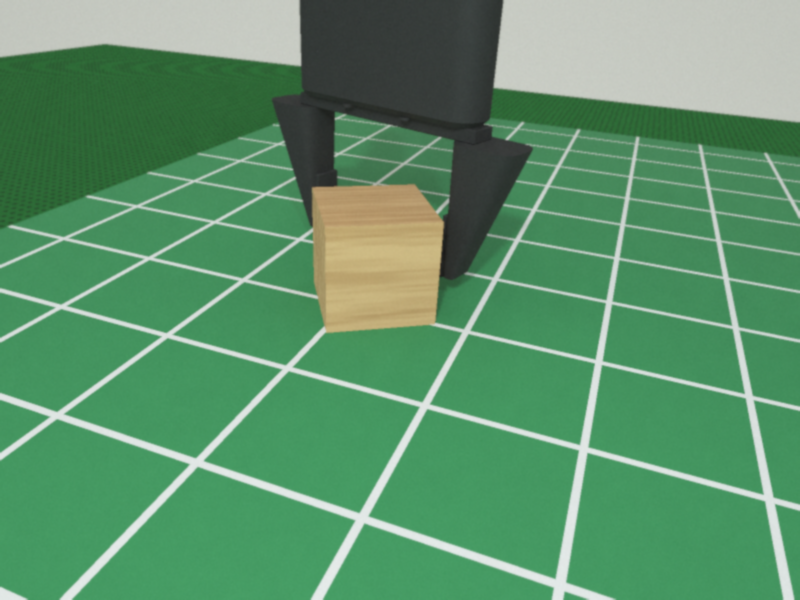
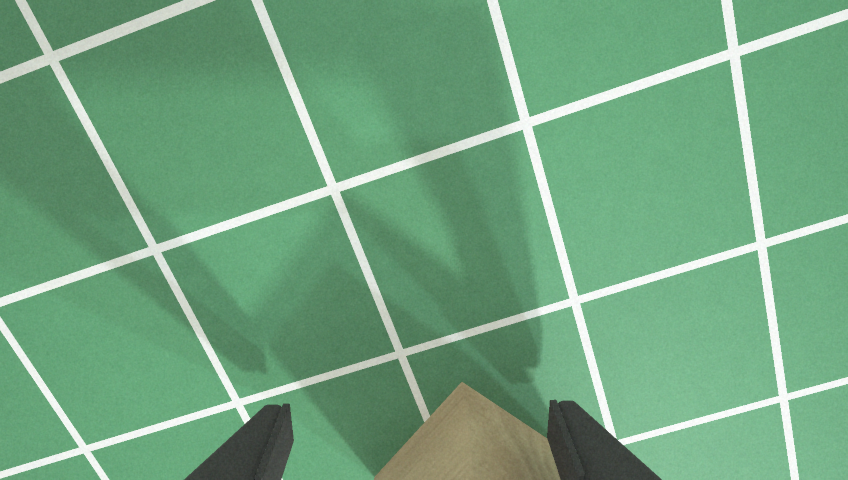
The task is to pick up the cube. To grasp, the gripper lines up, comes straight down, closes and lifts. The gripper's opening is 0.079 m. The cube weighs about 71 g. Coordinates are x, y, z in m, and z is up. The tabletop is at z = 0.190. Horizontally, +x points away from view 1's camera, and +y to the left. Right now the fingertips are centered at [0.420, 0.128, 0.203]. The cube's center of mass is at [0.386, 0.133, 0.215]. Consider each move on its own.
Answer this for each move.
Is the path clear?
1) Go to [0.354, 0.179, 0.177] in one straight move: No.
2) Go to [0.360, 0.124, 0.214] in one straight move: No.
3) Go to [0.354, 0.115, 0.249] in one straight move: No.
